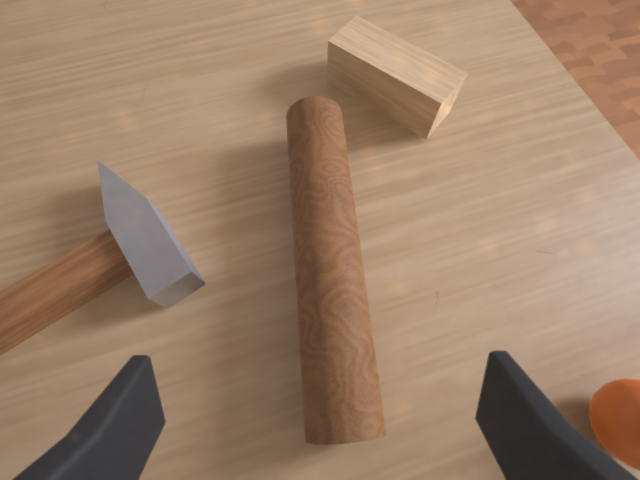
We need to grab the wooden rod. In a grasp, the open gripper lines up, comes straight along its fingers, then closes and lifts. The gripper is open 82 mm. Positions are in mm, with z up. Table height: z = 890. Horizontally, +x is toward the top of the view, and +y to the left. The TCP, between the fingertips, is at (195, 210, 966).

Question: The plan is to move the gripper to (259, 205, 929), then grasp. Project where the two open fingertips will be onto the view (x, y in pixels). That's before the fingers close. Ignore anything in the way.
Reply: (235, 224) and (429, 222)

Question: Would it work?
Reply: No.

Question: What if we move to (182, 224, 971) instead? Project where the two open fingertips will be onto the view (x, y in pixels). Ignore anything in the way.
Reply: (78, 451) and (440, 446)

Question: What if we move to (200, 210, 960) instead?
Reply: (170, 371) and (469, 367)
